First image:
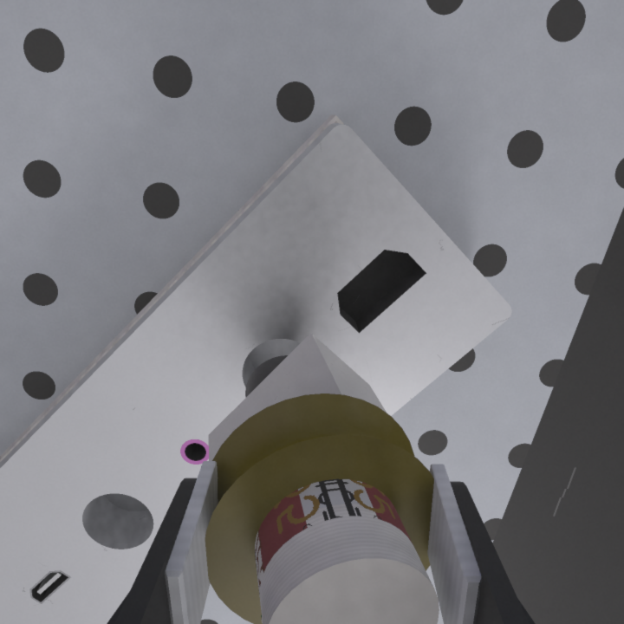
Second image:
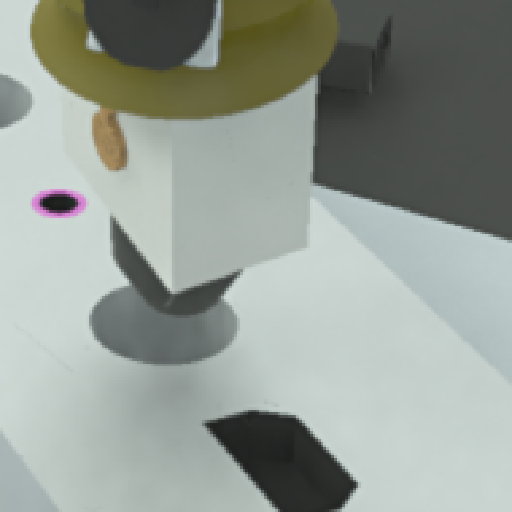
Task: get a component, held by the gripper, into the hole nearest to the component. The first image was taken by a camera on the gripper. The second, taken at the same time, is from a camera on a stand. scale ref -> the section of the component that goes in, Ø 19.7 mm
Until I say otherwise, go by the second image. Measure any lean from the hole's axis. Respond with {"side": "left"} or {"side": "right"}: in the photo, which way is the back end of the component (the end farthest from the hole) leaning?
{"side": "left"}
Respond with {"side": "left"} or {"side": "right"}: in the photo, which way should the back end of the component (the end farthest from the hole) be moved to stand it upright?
{"side": "right"}
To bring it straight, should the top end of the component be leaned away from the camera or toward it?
Lean it 9 degrees away from the camera.
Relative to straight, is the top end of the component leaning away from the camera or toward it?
It leans 9 degrees toward the camera.
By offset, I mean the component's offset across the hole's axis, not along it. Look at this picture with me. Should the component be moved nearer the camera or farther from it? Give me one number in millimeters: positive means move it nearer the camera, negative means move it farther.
-1 mm
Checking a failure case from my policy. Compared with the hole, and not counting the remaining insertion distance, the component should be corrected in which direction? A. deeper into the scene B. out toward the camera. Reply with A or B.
A
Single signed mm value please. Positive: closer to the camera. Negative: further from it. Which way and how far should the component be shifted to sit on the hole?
-1
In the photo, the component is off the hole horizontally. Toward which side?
The right side
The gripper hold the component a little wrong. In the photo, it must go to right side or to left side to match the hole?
Left side
